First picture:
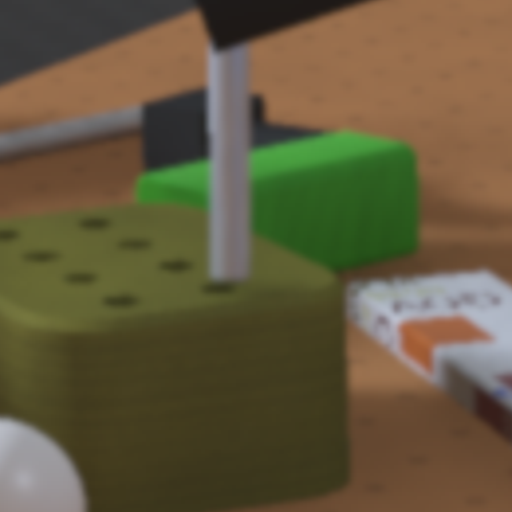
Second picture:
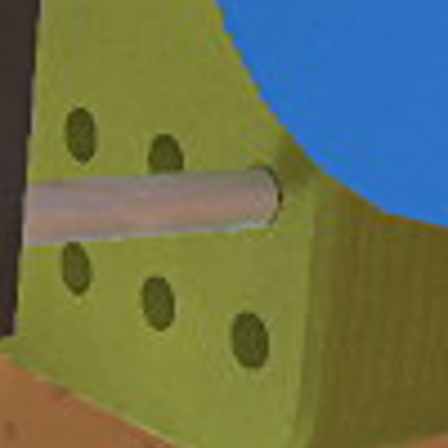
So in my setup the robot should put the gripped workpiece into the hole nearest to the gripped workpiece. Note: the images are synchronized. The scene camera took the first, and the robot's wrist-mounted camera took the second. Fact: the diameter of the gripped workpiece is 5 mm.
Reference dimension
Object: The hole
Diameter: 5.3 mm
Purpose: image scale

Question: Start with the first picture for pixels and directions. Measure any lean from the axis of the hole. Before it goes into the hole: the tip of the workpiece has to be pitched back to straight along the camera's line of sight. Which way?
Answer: Away from the lens

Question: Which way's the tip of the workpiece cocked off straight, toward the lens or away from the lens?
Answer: Toward

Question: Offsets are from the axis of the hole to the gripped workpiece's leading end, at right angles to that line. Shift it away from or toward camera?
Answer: Away

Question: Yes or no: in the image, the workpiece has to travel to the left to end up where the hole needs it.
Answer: Yes

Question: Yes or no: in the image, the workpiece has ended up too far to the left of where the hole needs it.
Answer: No

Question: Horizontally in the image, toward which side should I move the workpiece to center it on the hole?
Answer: The left.

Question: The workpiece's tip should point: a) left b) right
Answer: b

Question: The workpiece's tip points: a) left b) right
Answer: a
